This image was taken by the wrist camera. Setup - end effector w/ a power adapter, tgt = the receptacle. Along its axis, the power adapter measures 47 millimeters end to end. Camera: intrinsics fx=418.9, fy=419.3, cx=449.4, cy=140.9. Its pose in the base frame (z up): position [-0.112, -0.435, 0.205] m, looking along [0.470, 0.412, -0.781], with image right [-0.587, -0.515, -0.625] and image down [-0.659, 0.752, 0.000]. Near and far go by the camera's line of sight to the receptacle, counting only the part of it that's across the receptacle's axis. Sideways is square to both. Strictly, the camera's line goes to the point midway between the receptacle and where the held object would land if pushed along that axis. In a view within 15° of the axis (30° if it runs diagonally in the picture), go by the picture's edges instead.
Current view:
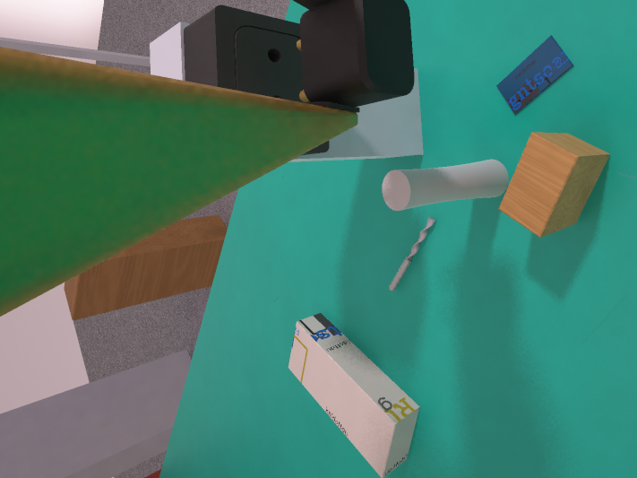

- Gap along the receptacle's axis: 19.1 mm

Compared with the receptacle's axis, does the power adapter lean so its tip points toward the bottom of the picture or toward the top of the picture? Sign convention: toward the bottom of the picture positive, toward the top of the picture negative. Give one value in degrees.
+0.4
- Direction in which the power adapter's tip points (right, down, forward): [-0.78, 0.10, 0.62]
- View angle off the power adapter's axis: 35.0 deg

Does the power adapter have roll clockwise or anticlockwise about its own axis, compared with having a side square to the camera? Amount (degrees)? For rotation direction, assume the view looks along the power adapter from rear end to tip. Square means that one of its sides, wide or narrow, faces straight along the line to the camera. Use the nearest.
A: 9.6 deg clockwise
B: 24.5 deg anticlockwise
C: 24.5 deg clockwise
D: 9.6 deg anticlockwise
C
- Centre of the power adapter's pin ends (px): [302, 71]

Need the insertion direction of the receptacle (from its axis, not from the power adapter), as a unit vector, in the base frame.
[0.69, 0.72, 0.00]

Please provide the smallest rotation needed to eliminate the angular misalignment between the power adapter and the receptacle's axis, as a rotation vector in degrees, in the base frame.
[0, 0, 0]
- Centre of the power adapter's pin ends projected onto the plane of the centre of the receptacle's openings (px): [275, 80]
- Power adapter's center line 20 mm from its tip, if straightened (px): [335, 59]
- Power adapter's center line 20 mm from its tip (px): [335, 59]
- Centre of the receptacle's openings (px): [275, 78]
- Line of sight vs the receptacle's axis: 31.5 deg
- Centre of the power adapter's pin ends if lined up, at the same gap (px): [302, 69]
